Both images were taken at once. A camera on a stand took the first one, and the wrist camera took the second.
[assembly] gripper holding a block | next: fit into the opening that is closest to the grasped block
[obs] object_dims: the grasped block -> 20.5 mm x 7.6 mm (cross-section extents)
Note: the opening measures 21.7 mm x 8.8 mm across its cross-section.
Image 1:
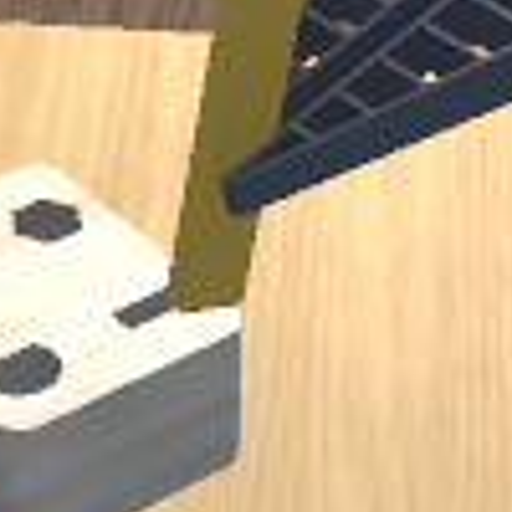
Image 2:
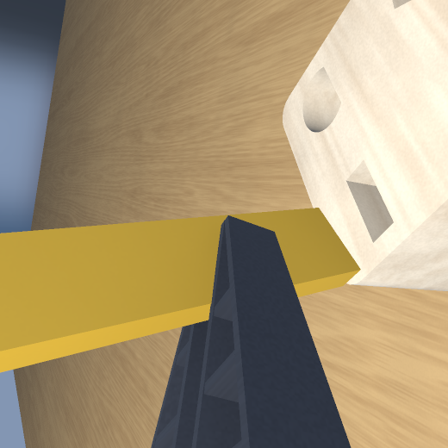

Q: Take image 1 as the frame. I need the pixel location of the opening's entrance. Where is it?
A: (152, 306)

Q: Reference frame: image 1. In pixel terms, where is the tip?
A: (203, 304)

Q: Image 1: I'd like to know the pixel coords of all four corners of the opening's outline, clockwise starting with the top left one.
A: (109, 313), (175, 283), (196, 299), (129, 330)

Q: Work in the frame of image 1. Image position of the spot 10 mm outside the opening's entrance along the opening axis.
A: (152, 275)

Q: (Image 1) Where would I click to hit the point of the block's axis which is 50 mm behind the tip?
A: (238, 119)

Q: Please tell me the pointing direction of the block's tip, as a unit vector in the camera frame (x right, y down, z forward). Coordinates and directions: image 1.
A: [-0.21, 0.86, 0.46]

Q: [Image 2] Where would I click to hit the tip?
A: (332, 245)

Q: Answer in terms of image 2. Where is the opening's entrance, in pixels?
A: (368, 200)

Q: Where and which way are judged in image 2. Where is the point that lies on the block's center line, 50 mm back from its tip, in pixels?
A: (179, 270)

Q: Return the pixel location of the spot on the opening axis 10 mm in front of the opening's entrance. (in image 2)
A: (338, 195)

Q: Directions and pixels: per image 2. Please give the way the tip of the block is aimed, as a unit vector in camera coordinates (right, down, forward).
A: [0.74, -0.02, 0.68]

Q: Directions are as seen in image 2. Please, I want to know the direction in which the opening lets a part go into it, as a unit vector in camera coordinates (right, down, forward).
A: [0.88, 0.14, 0.45]

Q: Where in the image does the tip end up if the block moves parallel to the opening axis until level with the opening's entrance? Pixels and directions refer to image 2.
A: (349, 247)

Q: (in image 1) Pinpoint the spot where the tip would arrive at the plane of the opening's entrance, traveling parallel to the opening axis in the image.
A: (203, 322)

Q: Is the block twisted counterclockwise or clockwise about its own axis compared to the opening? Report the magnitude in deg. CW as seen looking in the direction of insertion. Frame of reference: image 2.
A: counterclockwise, 1°

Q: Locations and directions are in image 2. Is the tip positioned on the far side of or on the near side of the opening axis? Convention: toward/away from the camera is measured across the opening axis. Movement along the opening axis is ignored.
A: far side

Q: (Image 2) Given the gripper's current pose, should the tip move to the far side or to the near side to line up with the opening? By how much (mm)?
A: near side, 5.4 mm

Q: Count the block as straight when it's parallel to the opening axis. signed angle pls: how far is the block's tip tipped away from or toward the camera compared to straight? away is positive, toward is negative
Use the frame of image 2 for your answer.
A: +16°

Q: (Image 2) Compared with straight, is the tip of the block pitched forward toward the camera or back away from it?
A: The tip is pitched back away from the camera.

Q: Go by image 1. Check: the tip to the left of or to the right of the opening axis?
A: right

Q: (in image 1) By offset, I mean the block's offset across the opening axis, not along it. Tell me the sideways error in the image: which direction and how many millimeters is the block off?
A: Right, 13.0 mm

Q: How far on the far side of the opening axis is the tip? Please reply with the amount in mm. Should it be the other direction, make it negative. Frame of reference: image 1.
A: -6.4
